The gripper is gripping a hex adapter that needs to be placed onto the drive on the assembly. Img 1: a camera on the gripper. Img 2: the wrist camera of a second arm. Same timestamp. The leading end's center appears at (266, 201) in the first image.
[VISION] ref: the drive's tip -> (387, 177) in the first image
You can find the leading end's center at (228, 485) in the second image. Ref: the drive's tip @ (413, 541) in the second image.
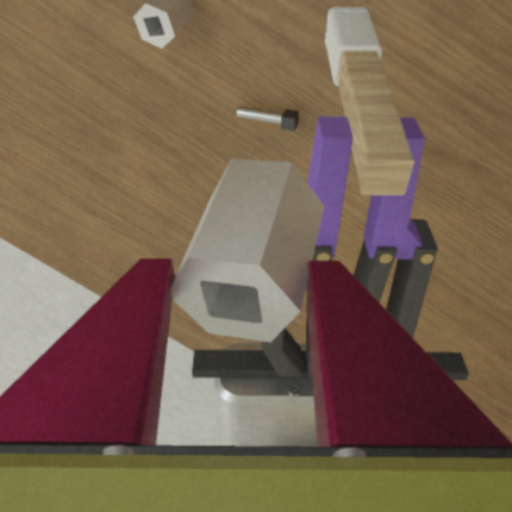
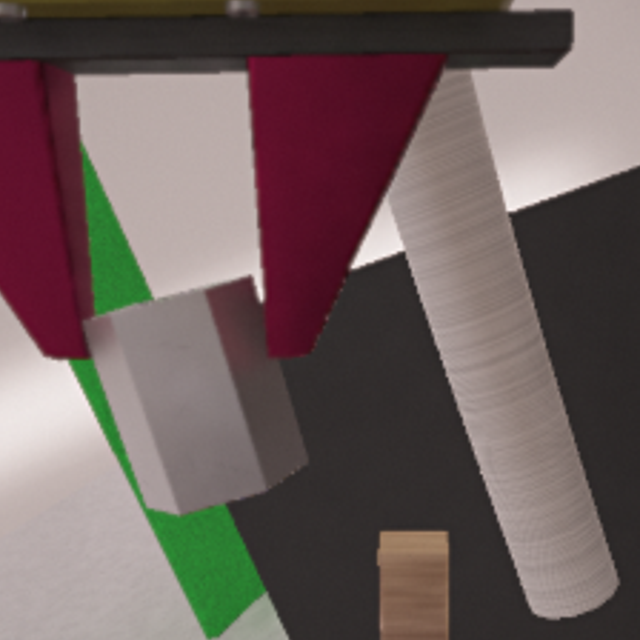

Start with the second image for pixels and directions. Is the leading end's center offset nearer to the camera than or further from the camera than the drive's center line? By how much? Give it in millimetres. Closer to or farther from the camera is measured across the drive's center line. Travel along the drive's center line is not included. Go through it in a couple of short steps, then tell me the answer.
The second image: leading end at (228, 485), drive at (413, 541)
The first image: leading end at (266, 201), drive at (387, 177)
Let g be the gap along the axis, d the offset away from the second image's camera, and s the offset to the right in the second image
s ≈ -33.9 mm
In the second image it looks 10.7 mm out along the axis: 0.95 g + 0.32 d + 0.03 s = 10.7
In the first image it looks -2.9 mm out along the axis: 0.66 g - 0.72 d + 0.22 s = -2.9
Solving: g = 11.1 mm, d = 3.8 mm
Final answer: further, 3.8 mm
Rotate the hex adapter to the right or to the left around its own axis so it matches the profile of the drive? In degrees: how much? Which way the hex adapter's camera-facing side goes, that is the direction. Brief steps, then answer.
Across its leading end, its midline runs from (152, 506) to (304, 464)
Matched to the drive, that would run from (153, 504) to (303, 466)
So it's rolled about 7° to the right
Final answer: left, 7°
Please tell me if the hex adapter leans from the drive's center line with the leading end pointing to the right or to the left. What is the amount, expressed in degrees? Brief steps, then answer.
Leading end at (228, 485)
30 mm back along its center line: (175, 325)
If it were straight, that would be at (216, 319)
The difference has a component of 41.3 px to the left
At about 5.8 px/mm, that's 41.3 / 5.8 = 7.1 mm
Its rear end leans asin(7.1 / 30) = 14° that way, so its leading end points to the right
Final answer: right, 14°
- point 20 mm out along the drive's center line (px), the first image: (400, 227)
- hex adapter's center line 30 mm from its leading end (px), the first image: (237, 286)
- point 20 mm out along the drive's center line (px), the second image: (412, 436)
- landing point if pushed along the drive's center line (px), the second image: (232, 542)
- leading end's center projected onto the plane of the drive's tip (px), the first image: (265, 174)
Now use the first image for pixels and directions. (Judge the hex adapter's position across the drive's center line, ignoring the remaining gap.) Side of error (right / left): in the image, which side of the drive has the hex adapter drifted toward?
Left
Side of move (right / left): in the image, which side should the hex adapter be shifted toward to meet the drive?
Right
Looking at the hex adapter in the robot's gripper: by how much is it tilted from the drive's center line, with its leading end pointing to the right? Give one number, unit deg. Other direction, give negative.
13
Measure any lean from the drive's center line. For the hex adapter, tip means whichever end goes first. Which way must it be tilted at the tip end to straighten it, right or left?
left
